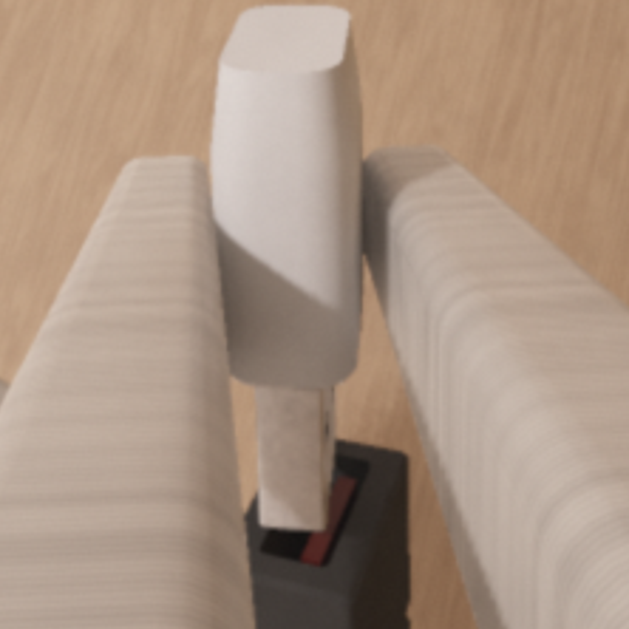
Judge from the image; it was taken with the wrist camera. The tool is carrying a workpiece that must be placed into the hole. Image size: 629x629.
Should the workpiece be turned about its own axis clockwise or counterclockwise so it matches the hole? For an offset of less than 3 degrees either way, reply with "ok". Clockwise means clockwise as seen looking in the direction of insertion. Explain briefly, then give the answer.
Across its tip, its midline runs from (269, 473) to (331, 478)
Matched to the hole, that would run from (270, 469) to (330, 482)
So it's rolled about 12° counterclockwise
Answer: clockwise

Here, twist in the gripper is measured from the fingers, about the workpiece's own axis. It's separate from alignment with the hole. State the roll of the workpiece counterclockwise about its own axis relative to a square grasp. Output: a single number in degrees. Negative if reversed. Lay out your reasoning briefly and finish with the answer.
Across its tip, its midline runs from (269, 473) to (331, 478)
Square in the fingers, that would run from (269, 477) to (331, 474)
So it's rolled about 11° clockwise
Answer: -11

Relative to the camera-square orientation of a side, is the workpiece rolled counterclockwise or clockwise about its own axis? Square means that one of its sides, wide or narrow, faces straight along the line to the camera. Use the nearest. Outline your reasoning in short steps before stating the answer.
Across its tip, its midline runs from (269, 473) to (331, 478)
Square to the camera, that would run from (269, 475) to (331, 476)
So it's rolled about 6° clockwise
Answer: clockwise

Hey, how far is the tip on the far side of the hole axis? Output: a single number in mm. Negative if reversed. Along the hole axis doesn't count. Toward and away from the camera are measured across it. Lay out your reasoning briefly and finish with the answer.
Tip at (300, 476), hole at (318, 504)
Gap along the axis ≈ 2.9 mm
Pushed straight in, it lands at (301, 511)
Its miss has a component of 7.0 px towards the camera
Scale that way ≈ 8.94 px/mm
Offset = 7.0 / 8.94 = 0.8 mm
Answer: -0.8
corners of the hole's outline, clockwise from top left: (309, 448), (373, 461), (327, 569), (256, 552)
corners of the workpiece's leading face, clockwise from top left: (277, 425), (336, 429), (325, 534), (259, 528)
